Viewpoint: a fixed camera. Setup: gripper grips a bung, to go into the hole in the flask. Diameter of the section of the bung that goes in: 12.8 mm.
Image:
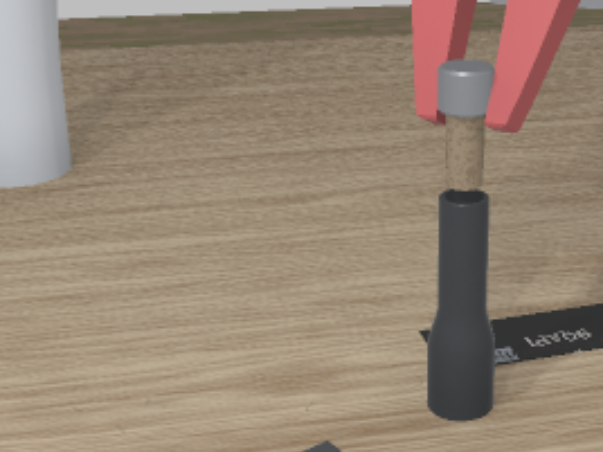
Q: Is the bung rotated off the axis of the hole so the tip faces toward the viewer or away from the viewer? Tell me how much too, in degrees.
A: 0 degrees

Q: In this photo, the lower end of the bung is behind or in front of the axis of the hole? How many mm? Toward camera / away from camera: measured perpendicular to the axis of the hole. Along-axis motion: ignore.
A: 0.0 mm
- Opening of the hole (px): (464, 196)
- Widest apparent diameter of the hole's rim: 42 px
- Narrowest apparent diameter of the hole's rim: 15 px
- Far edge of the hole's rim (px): (464, 188)
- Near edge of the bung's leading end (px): (464, 190)
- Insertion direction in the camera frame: [-0.01, 0.92, 0.40]
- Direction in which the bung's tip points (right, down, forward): [0.00, 0.91, 0.41]
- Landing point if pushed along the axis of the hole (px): (464, 196)
